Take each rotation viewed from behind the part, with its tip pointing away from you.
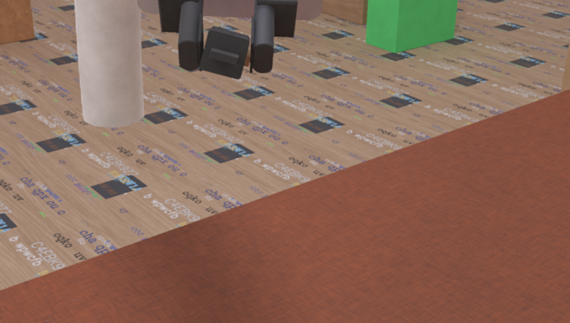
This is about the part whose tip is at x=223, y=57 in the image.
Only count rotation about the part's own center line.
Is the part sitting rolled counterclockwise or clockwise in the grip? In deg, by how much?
Counterclockwise, 12.8 deg
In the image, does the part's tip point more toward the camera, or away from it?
Toward
